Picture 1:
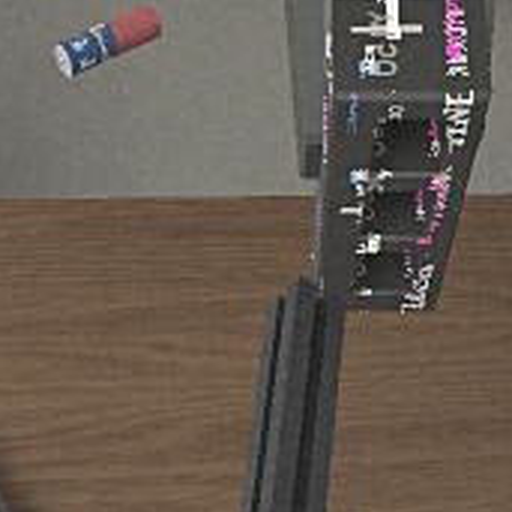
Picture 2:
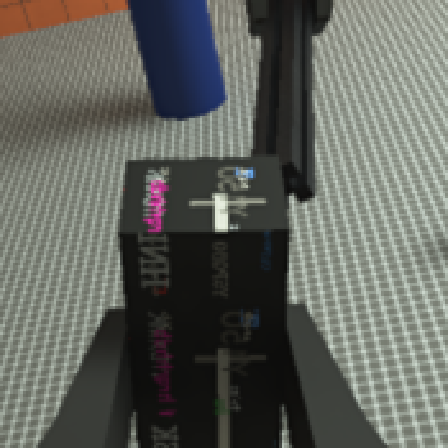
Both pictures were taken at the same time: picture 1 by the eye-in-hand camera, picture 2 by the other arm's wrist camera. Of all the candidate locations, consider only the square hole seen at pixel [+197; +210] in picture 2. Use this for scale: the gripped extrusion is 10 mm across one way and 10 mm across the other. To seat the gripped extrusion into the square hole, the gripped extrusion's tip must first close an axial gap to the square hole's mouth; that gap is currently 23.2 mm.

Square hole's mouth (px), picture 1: (409, 149)
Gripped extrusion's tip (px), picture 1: (307, 303)
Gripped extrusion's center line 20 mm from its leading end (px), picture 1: (295, 400)
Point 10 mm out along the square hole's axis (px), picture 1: (412, 196)
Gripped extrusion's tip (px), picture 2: (282, 188)
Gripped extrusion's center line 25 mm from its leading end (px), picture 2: (284, 125)
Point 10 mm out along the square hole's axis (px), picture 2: (197, 179)
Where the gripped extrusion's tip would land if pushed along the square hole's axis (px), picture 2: (293, 258)
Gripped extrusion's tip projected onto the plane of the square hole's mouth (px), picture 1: (306, 196)
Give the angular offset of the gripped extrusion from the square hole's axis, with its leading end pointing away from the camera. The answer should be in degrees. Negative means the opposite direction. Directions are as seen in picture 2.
1
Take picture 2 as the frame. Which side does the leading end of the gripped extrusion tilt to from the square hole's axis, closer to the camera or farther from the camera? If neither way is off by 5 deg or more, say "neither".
neither
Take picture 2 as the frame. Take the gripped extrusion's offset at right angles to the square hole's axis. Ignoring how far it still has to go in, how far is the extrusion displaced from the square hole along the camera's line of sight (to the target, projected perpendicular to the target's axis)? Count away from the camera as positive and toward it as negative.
+12.5 mm
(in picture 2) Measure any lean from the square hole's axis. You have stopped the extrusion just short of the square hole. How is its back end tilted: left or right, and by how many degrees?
Right, 6°
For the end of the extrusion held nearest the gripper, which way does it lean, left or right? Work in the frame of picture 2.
right
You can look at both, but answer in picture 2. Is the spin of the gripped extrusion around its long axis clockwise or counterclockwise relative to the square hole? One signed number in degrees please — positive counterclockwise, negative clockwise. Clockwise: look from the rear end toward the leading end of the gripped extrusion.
-31
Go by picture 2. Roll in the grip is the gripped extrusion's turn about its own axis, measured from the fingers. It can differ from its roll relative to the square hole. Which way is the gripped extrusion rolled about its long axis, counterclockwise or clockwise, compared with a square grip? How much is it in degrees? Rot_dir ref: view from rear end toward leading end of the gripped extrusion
31 deg clockwise
